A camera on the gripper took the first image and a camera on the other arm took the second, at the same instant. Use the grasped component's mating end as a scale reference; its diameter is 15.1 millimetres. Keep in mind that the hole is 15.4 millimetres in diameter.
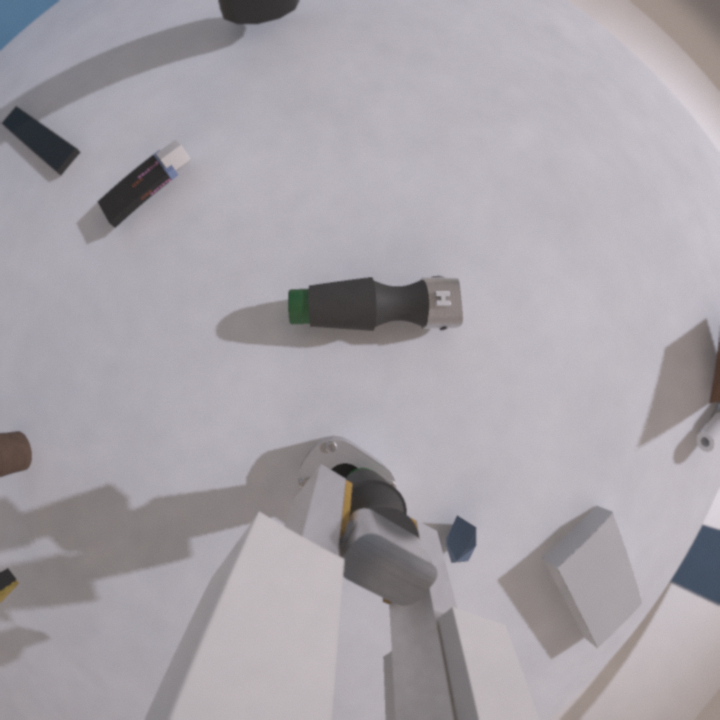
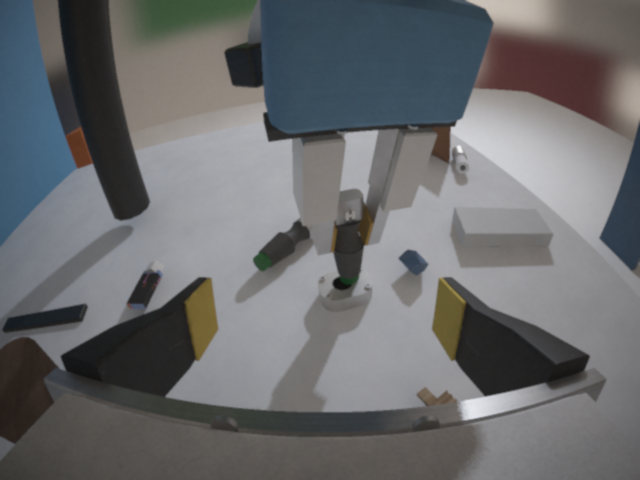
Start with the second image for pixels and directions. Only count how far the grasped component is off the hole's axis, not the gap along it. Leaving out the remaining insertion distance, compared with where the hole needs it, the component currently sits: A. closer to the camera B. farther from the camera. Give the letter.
B

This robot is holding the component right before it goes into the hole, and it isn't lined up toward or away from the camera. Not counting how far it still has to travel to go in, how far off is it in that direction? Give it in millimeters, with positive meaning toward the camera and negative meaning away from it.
-5 mm

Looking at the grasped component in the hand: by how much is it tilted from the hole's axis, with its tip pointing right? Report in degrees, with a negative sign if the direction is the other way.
0

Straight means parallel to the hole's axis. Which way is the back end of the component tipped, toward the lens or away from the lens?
Toward the lens

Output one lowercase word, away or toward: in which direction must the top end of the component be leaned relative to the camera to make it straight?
away
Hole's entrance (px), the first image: (345, 480)
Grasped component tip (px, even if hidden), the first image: (362, 484)
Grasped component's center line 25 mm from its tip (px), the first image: (368, 504)
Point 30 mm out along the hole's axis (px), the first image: (350, 503)
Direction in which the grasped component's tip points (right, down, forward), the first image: [-0.09, 0.05, 0.99]
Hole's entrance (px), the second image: (342, 282)
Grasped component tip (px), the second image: (349, 277)
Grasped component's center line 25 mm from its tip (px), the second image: (348, 253)
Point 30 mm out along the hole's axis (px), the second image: (340, 252)
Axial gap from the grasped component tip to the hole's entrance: 1 mm
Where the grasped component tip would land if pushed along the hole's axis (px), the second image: (349, 278)
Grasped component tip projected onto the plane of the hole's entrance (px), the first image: (362, 484)

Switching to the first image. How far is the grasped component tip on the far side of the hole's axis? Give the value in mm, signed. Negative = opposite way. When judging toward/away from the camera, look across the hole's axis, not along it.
4

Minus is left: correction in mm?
-6 mm

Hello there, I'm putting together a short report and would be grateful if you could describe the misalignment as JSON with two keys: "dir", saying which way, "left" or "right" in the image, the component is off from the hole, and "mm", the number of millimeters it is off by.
{"dir": "right", "mm": 6}
